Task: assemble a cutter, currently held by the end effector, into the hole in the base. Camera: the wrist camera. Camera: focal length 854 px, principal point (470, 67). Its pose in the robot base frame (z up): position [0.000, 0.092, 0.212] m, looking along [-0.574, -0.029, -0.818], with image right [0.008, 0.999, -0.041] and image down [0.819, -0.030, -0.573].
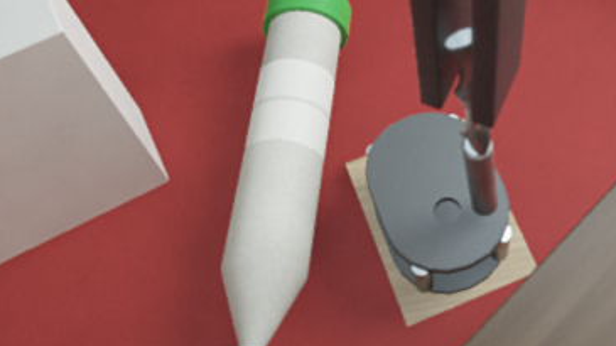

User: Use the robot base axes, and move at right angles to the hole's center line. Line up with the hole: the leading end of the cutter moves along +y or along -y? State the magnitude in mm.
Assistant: 10 mm -y

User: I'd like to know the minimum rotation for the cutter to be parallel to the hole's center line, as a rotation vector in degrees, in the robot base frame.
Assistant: [-4, 2, 0]

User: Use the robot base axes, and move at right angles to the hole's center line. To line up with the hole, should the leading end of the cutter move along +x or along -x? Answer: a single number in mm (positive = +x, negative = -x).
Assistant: 0

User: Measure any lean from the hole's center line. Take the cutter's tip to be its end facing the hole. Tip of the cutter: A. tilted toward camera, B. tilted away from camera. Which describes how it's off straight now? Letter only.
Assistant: A

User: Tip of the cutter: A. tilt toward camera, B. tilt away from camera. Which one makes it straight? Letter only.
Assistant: B
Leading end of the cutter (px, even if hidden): (484, 204)
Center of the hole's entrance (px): (447, 210)
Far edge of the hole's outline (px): (447, 197)
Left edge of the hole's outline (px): (433, 210)
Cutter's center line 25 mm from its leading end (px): (479, 162)
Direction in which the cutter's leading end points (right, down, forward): [0.06, 0.52, 0.85]
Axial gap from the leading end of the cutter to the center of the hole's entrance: 3 mm
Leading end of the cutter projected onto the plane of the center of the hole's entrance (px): (484, 208)
